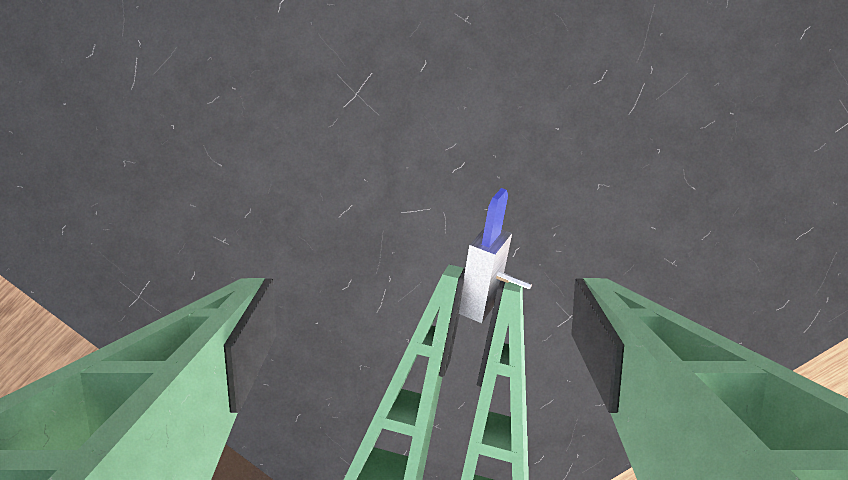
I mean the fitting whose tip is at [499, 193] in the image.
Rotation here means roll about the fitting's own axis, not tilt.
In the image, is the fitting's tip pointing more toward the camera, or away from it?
Toward

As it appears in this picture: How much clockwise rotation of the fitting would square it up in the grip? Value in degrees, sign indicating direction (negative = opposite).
-14

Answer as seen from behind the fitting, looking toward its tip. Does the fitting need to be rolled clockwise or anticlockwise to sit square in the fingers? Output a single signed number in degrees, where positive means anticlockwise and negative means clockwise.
-14

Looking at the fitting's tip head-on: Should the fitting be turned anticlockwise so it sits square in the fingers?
Yes
